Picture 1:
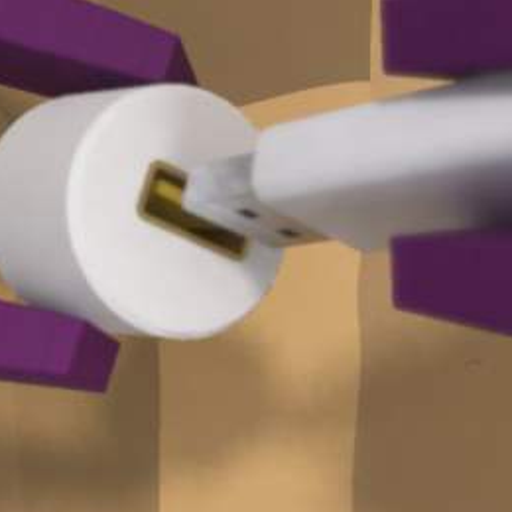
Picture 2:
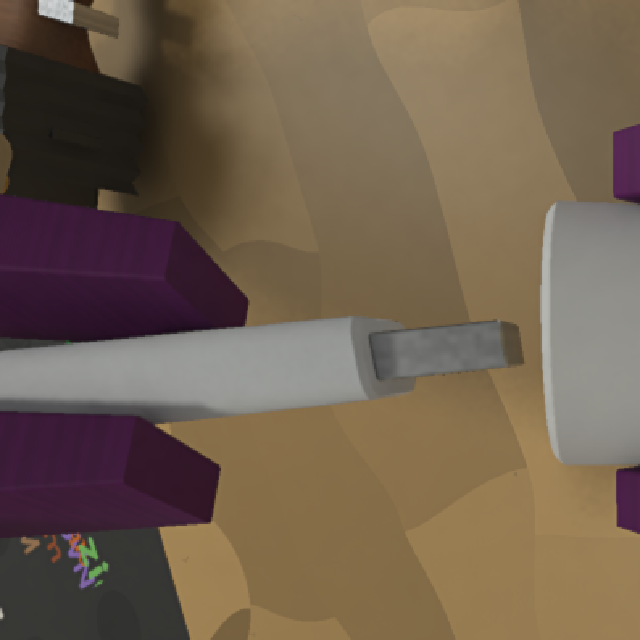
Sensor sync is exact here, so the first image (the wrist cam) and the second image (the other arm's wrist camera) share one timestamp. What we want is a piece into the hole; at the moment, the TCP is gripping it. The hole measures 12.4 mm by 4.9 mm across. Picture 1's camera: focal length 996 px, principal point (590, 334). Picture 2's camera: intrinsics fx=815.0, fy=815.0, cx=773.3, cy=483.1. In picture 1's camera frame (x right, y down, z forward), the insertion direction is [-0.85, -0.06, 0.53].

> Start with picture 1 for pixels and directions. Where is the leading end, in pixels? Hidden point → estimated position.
(233, 209)
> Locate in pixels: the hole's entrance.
(200, 213)
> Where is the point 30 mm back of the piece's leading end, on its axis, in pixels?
(469, 166)
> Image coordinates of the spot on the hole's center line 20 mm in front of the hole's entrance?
(337, 212)
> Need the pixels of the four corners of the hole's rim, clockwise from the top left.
(156, 165), (252, 214), (240, 256), (141, 211)
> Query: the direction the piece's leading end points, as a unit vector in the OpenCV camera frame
[-0.87, 0.06, 0.50]
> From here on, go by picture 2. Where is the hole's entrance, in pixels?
(556, 339)
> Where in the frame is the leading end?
(513, 344)
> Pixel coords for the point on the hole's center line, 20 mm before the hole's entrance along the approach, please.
(346, 334)
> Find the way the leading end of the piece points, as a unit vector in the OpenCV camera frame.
[0.98, -0.13, 0.14]
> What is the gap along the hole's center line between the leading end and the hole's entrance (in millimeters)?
4.3 mm
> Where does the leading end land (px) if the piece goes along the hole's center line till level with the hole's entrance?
(556, 345)
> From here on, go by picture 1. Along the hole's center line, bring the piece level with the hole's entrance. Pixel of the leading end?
(206, 210)
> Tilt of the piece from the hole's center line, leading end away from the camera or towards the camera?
Towards
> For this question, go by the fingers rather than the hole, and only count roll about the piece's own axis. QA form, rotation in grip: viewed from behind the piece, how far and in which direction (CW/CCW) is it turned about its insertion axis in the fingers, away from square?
25° CW
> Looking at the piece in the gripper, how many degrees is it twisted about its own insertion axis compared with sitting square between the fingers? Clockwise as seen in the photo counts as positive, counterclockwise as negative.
25°
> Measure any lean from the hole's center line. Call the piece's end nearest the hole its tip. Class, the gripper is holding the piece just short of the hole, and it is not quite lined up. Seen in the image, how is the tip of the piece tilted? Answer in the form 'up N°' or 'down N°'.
down 7°
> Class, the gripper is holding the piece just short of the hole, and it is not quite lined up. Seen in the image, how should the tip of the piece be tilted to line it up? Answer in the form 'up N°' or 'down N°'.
up 7°
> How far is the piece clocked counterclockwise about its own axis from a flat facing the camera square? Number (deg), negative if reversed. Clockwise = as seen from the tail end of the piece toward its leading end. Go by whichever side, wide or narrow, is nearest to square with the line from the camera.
-30
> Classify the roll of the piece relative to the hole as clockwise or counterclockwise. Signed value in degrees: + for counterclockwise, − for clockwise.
+1
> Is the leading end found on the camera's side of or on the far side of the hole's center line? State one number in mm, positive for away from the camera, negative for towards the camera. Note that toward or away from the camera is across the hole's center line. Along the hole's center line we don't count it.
+0.7
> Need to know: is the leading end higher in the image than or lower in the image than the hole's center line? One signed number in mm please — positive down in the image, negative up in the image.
-0.3
